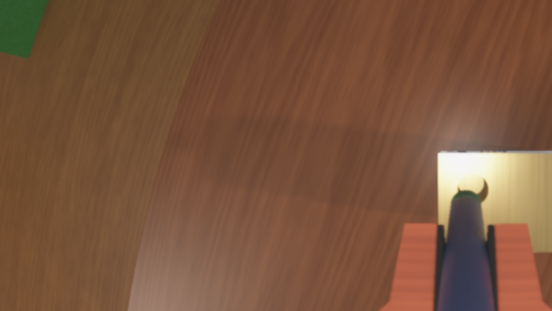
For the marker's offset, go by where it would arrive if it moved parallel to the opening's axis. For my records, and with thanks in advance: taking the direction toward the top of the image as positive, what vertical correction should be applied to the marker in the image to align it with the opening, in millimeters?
+4 mm
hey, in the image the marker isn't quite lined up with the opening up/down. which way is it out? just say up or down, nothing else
down
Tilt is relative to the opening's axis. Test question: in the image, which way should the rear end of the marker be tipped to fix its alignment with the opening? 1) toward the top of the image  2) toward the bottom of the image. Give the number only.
1
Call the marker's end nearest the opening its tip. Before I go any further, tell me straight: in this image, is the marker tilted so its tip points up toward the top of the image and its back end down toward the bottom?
Yes
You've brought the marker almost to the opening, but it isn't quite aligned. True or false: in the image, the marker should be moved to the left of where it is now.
False
